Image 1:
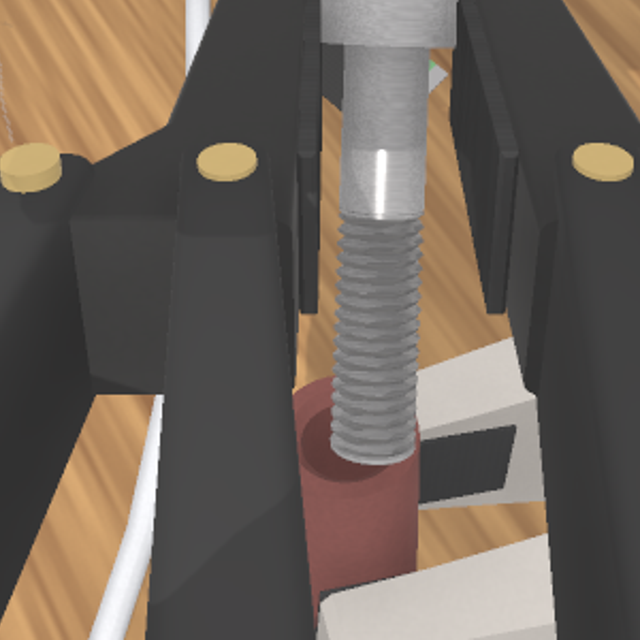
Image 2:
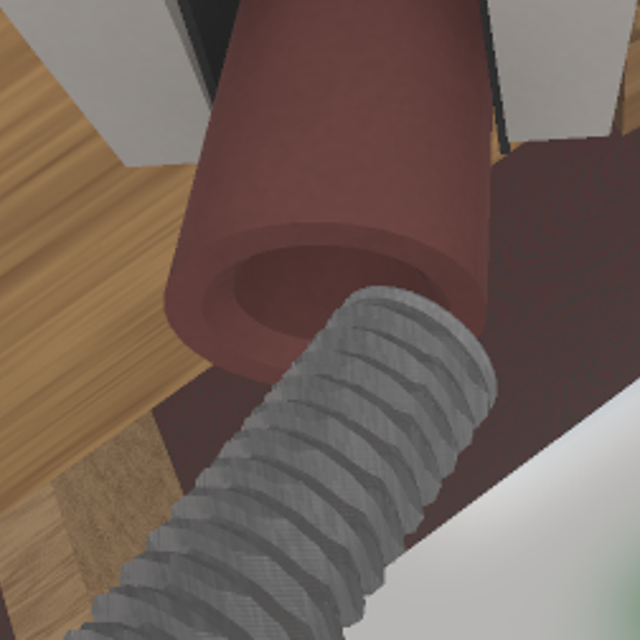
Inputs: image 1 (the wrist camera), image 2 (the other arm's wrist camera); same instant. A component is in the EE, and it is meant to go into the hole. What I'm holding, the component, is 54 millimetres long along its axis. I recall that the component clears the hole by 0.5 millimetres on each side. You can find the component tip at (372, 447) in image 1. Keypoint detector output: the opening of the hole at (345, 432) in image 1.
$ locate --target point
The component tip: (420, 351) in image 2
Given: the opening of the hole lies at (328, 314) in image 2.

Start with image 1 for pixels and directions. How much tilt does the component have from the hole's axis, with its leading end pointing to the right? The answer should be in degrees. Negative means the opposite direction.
-3

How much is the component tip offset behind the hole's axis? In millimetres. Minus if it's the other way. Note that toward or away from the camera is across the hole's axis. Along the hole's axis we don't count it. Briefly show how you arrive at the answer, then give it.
Image 1: leading end at (372, 447), hole at (345, 432)
Image 2: leading end at (420, 351), hole at (328, 314)
Let g be the gap along the axis, d the offset away from image 1's camera, and s the offset to the right in image 1
s ≈ 3.1 mm
In image 1 it looks -1.6 mm out along the axis: 0.63 g + 0.78 d - 0.01 s = -1.6
In image 2 it looks 1.5 mm out along the axis: 0.86 g - 0.51 s = 1.5
Solving: g = 3.6 mm, d = -4.9 mm
Final answer: -4.9

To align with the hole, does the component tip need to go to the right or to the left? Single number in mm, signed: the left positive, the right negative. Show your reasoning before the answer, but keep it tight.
Leading end at (372, 447), hole at (345, 432)
Gap along the axis ≈ 3.7 mm
Pushed straight in, it lands at (372, 468)
Its miss has a component of 26.2 px to the right
Scale that way ≈ 8.49 px/mm
Offset = 26.2 / 8.49 = 3.1 mm
Final answer: 3.1

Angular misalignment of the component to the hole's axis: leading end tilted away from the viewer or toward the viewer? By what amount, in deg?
29 deg toward
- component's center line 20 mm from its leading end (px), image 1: (379, 272)
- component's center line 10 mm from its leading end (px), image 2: (305, 510)
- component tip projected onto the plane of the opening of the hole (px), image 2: (424, 290)

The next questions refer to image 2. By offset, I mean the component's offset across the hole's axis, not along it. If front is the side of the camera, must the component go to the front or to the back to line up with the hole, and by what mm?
To the back, 2.9 mm.
